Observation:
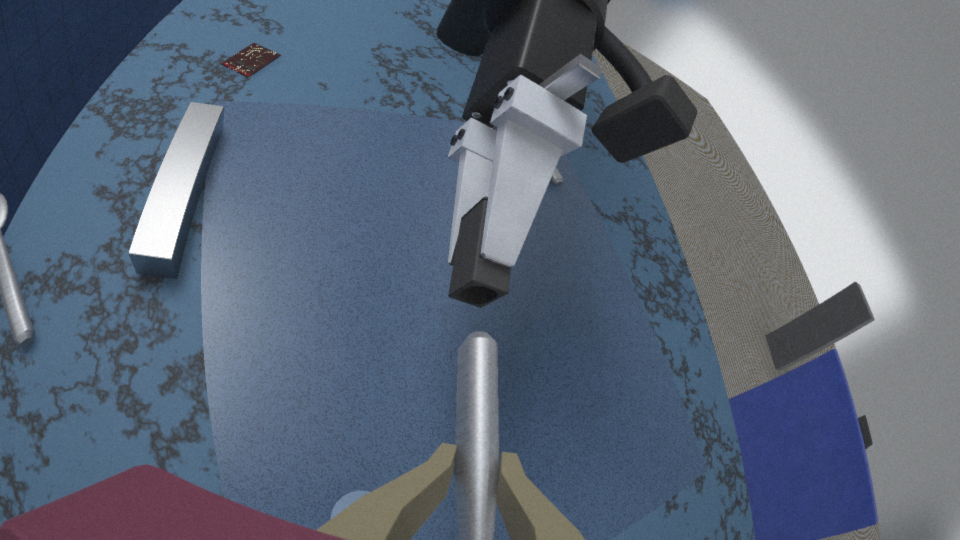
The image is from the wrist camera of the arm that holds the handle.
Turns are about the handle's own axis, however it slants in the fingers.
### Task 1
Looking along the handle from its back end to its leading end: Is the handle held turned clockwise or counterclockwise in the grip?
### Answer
Clockwise
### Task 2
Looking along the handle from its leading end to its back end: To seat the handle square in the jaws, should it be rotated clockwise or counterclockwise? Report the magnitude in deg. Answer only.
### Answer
Clockwise, 24°
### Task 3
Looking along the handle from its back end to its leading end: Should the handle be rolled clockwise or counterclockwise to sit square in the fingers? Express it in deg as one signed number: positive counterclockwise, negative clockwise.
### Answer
24
